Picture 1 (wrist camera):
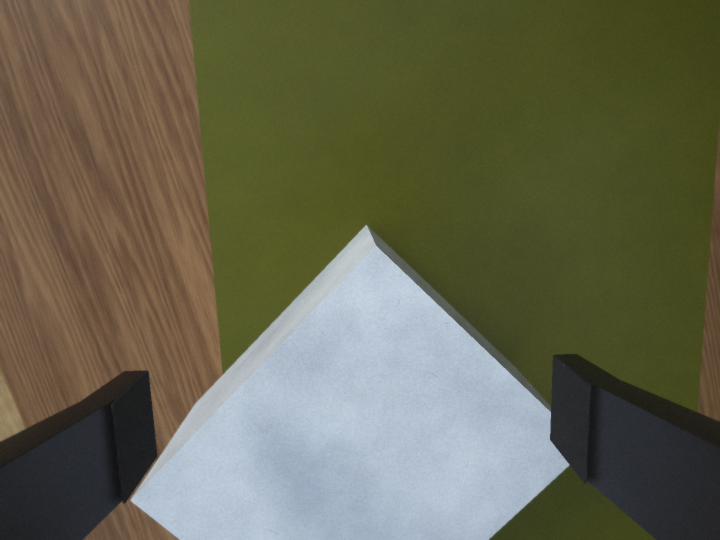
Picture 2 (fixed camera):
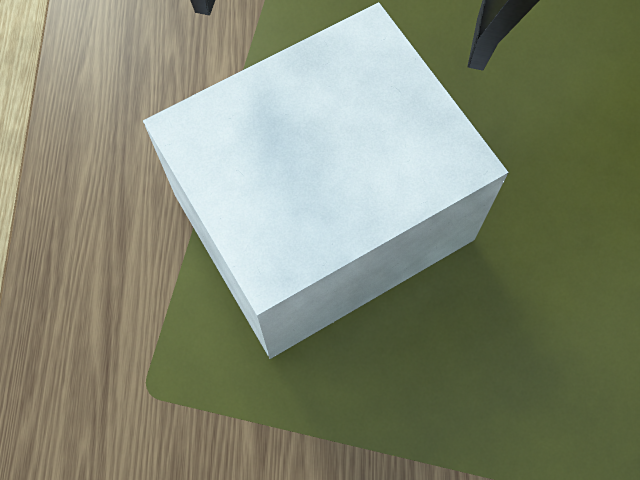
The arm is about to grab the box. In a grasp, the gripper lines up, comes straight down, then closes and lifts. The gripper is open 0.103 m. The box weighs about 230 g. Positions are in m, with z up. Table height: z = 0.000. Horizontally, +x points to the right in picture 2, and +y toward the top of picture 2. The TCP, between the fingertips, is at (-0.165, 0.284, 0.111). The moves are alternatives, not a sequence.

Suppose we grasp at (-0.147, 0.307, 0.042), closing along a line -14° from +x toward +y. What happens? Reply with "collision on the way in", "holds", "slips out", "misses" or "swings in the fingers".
slips out

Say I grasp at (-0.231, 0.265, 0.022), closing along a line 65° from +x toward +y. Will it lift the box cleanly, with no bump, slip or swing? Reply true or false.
false

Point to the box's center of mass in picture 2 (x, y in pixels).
(322, 185)
